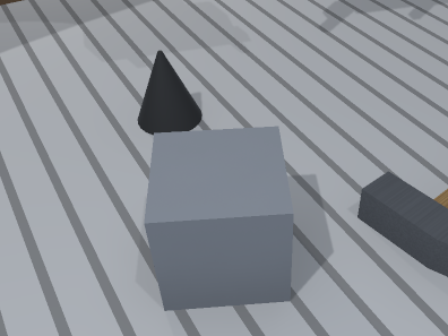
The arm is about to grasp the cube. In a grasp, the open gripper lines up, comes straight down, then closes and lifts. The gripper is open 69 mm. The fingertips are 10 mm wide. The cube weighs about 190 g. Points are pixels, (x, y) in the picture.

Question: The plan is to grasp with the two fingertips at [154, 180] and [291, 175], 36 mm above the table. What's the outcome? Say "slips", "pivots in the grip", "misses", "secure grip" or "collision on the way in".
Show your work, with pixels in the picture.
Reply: Way in: clear.
The fingers overlap it by 24 mm from their tips.
Width at the pads: 59 mm
Once gripped, the pads press on it head-on.
Weight: about 190 g
Center of mass: [222, 217], 22 mm horizontally from the middle of where it's gripped
The pads can hold that.
Answer: secure grip
